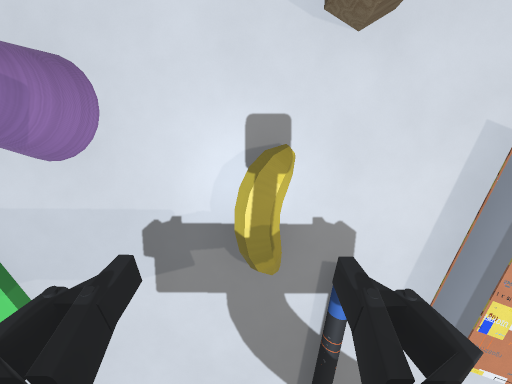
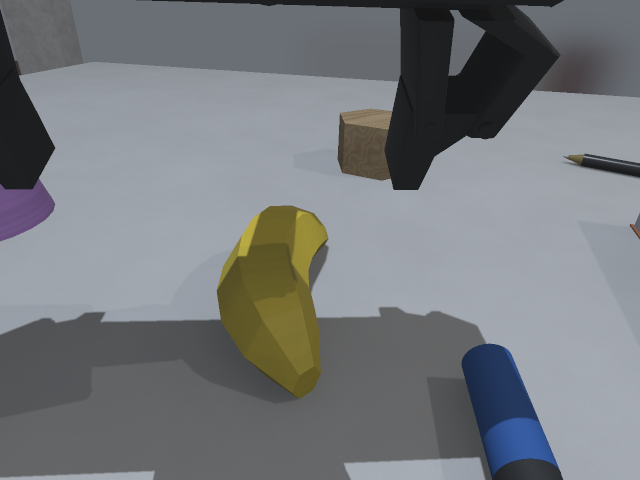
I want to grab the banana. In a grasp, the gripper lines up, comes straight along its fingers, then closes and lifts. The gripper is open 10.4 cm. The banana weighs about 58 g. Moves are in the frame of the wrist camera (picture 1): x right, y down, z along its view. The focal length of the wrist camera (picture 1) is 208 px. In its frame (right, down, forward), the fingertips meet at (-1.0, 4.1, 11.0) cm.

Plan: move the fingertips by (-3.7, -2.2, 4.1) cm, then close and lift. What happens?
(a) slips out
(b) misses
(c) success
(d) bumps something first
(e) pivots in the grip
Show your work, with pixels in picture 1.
Open fingertips: (119, 217) and (263, 218)
Their height above the table: 2.1 cm
Way in: a finger hits the banana at (264, 240).
Answer: d
